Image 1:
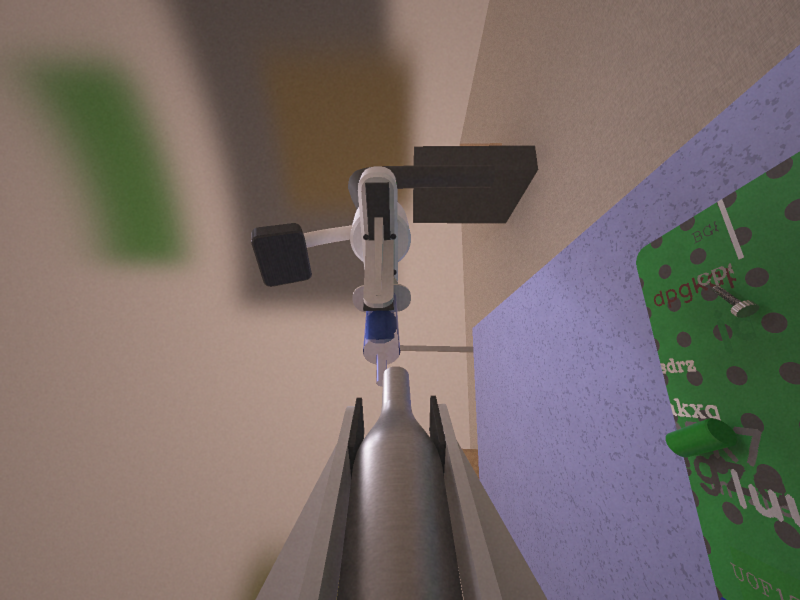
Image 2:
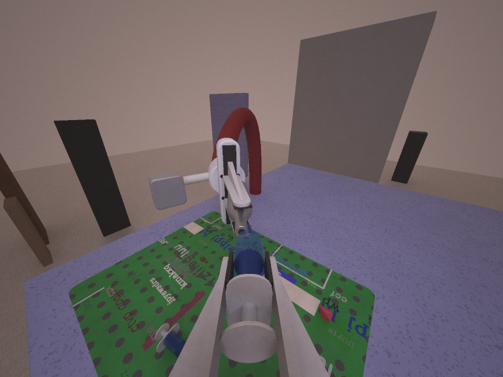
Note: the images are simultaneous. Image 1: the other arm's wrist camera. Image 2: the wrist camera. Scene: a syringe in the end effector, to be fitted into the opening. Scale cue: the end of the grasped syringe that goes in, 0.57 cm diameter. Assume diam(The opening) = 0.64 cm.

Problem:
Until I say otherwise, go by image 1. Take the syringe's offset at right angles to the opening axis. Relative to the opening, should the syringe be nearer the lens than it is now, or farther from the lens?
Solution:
Nearer

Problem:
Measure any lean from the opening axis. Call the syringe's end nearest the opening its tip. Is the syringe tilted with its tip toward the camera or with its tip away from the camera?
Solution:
It's tilted 5° with its tip away from the camera.

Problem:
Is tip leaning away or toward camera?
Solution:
away

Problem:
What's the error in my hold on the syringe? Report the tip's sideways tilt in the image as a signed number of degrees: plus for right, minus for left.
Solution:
2°

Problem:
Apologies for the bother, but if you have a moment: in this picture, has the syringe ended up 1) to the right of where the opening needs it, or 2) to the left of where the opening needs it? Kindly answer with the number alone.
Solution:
2

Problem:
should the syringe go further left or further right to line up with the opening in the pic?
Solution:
further right

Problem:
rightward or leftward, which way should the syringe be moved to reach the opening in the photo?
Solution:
rightward
